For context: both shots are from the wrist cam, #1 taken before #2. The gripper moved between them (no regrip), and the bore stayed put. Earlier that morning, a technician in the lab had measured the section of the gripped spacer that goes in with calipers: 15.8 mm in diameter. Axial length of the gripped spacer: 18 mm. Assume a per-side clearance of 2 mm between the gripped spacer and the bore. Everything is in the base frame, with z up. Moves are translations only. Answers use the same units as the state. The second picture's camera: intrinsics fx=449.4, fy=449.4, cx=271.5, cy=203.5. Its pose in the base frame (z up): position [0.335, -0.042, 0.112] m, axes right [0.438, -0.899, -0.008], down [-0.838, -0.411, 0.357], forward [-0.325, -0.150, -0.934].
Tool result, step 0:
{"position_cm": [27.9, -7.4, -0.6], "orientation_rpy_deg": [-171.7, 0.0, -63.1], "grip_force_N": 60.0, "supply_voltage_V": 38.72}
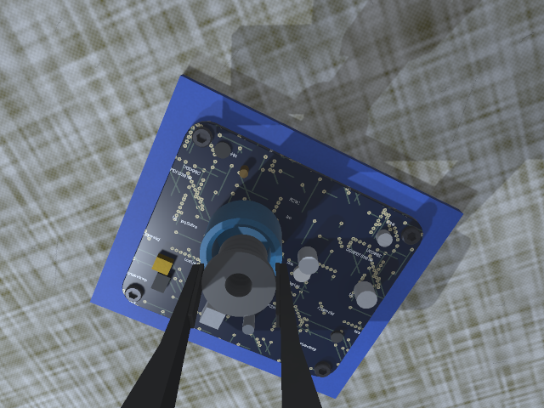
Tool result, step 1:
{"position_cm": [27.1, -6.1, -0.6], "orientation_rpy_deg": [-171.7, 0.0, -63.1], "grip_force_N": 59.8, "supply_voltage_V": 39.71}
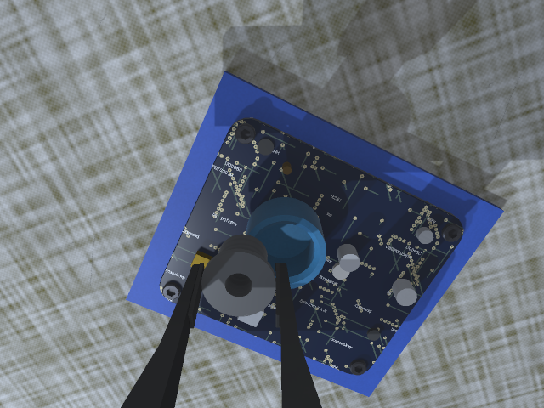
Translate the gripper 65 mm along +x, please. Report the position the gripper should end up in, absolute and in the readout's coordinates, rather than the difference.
[33.6, -6.1, -0.6]
